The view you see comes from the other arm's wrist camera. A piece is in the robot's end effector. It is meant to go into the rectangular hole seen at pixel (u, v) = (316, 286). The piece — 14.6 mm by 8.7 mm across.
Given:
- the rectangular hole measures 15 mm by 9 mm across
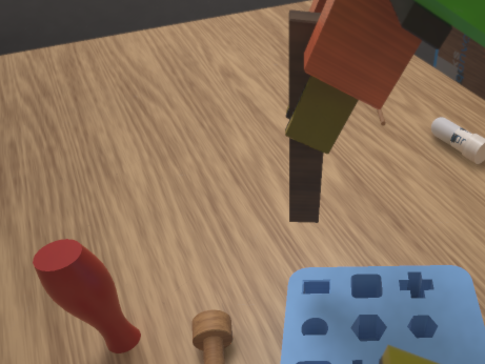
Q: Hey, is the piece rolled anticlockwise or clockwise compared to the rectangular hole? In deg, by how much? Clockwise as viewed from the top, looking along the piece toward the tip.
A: 4 deg anticlockwise
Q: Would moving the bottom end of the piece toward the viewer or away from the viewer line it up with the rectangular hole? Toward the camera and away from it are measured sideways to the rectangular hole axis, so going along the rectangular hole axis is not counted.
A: toward
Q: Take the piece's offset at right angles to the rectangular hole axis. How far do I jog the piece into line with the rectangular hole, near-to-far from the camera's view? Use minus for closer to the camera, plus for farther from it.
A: -11.3 mm
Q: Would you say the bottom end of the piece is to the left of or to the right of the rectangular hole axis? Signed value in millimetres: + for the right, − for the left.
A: -2.6
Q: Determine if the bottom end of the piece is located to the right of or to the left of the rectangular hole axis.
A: left
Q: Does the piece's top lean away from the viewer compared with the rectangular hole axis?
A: no
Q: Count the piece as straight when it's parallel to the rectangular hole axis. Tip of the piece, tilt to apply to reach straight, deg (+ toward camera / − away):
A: 2°
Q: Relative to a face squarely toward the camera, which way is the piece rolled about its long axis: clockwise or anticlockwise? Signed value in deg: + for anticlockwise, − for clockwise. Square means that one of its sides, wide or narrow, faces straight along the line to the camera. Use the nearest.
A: 2
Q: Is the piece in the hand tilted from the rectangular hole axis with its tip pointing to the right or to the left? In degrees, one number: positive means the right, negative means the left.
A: -6
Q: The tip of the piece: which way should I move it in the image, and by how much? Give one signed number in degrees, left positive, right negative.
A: -6°
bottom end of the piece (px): [303, 217]
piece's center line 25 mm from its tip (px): [305, 177]
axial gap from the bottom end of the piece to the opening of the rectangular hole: 43.1 mm
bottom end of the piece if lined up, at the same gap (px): [310, 231]
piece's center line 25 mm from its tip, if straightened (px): [299, 176]
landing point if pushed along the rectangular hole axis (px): [310, 272]
